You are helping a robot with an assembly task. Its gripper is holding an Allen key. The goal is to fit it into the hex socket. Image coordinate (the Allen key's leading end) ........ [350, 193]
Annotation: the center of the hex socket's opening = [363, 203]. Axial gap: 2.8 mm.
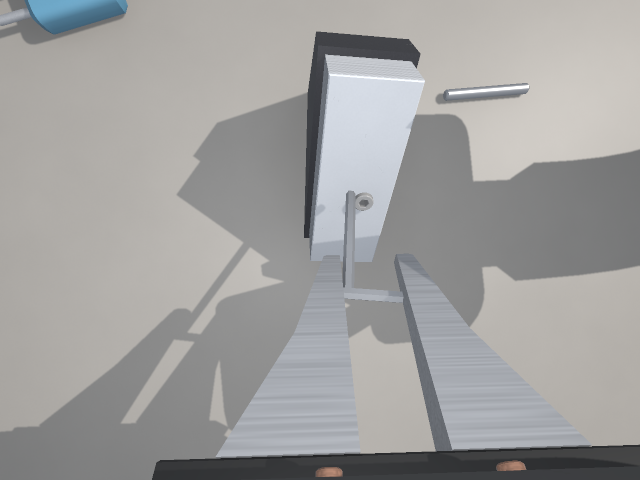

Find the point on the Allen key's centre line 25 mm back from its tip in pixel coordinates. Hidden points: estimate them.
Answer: [349, 236]

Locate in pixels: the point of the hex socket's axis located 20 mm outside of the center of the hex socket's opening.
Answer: [370, 234]

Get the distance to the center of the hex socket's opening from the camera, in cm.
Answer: 15.6 cm

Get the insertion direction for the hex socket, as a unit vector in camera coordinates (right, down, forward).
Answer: [-0.05, -0.71, 0.71]

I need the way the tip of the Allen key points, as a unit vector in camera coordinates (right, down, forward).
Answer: [0.08, -0.74, 0.67]

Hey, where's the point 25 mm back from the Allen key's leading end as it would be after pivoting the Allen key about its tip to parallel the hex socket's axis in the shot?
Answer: [358, 233]

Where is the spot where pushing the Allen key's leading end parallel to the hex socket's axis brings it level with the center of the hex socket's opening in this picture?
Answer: [350, 189]

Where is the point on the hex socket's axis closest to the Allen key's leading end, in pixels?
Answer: [364, 207]

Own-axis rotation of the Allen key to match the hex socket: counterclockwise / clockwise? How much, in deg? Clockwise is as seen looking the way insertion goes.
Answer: Unclear from this view: probably between 30 deg clockwise and 3 deg counterclockwise. A closer look or another angle would help.

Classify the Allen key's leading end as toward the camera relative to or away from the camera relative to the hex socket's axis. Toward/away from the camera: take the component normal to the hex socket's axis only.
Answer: toward

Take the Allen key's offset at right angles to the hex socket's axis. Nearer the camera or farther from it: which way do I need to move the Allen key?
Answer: Farther from it.

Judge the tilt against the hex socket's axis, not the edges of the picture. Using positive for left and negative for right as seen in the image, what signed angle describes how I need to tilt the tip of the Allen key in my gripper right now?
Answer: 8°

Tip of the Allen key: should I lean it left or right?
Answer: Left.
